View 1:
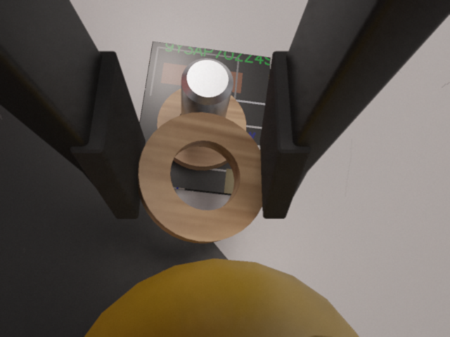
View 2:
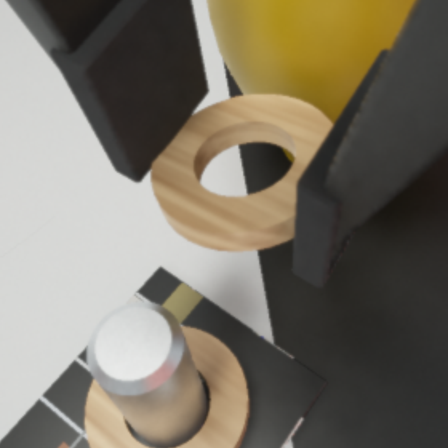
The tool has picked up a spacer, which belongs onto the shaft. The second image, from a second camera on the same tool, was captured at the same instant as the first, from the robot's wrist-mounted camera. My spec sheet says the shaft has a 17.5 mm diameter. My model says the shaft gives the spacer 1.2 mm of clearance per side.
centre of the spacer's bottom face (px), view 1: x=201, y=179
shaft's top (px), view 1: x=207, y=78
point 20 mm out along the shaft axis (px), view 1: x=212, y=43
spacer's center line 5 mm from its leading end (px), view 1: x=205, y=175
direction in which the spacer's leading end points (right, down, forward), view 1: [-0.29, 0.23, 0.93]
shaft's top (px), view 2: x=133, y=342
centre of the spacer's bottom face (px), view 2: x=249, y=176
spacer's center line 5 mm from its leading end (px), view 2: x=245, y=159
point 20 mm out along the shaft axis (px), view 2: x=106, y=294
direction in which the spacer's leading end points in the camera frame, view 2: [0.15, 0.68, 0.72]
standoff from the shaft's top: 7.3 mm
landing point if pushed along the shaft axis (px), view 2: x=251, y=197
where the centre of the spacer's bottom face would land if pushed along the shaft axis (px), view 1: x=200, y=186

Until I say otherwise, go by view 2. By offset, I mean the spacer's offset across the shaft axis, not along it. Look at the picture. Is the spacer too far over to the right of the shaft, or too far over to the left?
right

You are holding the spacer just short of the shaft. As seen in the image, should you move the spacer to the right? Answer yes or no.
No

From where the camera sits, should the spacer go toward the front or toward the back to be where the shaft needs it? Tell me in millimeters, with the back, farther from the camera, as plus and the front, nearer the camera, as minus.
-23.4 mm

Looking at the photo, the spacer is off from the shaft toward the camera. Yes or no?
No

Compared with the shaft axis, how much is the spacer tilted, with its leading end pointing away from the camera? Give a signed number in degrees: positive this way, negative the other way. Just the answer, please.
-10

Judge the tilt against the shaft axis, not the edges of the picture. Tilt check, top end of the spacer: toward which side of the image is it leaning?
Left

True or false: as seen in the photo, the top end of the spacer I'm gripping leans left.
True
